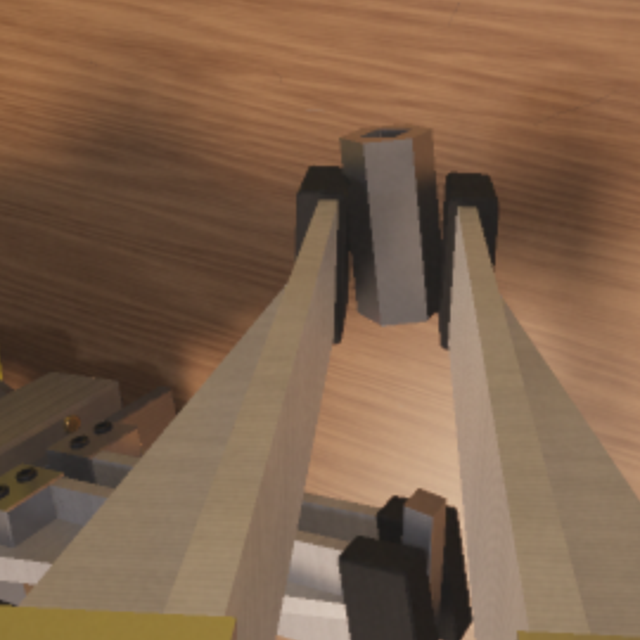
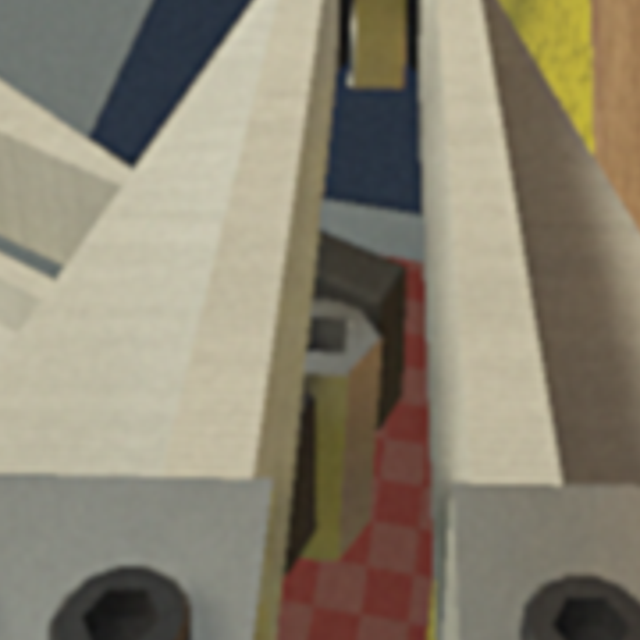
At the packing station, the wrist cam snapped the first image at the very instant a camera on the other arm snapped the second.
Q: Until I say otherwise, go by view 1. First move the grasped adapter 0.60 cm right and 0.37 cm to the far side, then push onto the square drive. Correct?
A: Not yet. Tilt the grasped adapter's rear end 7° right and 3° to the near side, pivoting on its leading end. Roll it 2° clockwise, as seen from its rear end. Then make that move, and push it straight on.
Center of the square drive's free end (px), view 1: (425, 502)
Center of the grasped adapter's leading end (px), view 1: (402, 309)
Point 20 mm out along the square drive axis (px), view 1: (430, 408)
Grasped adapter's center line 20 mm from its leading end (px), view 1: (391, 199)
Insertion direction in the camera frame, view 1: [-0.04, 0.97, 0.25]
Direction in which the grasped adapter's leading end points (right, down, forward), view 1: [0.09, 0.98, 0.20]
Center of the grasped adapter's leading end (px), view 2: (323, 334)
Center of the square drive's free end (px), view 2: (377, 70)
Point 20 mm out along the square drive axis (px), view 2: (372, 194)
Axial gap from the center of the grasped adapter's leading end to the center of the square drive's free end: 4.14 cm
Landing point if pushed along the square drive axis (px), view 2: (327, 88)
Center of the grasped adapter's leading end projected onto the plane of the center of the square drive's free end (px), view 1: (393, 512)

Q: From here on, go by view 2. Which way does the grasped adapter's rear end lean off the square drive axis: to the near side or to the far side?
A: Near side

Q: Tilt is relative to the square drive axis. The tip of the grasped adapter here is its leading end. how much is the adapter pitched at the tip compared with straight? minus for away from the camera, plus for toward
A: -8°
